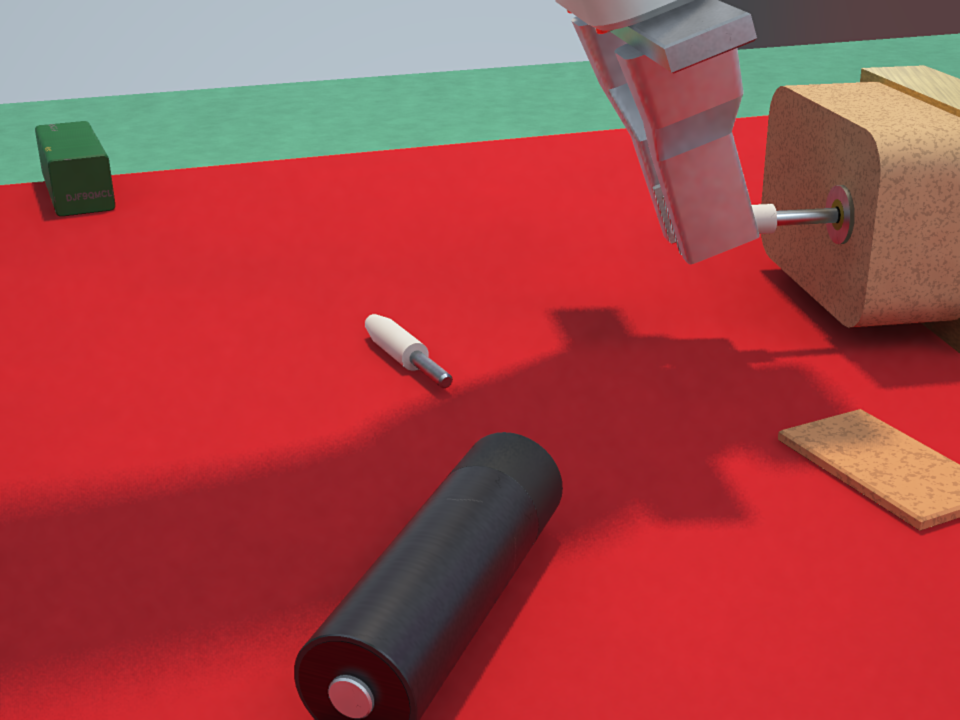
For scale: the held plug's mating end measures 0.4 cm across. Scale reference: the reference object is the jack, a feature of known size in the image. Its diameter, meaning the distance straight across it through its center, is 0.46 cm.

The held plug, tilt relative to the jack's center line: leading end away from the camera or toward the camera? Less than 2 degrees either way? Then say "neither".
neither
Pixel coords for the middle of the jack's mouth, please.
(837, 214)
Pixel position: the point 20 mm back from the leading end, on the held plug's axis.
(764, 219)
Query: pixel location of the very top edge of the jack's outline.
(837, 206)
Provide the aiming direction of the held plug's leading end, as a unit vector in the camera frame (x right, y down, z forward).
[0.99, -0.07, 0.12]
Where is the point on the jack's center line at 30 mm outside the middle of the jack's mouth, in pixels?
(728, 221)
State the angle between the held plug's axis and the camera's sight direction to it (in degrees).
67 degrees
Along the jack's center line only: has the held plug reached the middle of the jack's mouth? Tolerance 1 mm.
yes
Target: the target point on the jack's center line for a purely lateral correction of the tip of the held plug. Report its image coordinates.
(836, 214)
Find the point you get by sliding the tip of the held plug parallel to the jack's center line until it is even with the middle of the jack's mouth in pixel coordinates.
(837, 215)
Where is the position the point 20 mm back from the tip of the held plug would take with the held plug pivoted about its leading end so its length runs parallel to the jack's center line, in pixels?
(764, 219)
